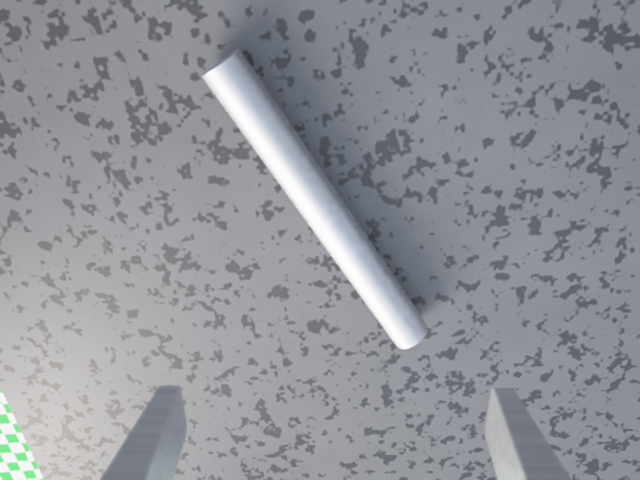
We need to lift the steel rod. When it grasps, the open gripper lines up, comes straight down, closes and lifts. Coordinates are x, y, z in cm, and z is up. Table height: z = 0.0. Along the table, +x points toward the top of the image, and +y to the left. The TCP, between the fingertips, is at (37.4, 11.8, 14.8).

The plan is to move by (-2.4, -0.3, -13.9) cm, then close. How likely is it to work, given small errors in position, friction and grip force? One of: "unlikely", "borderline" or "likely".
borderline
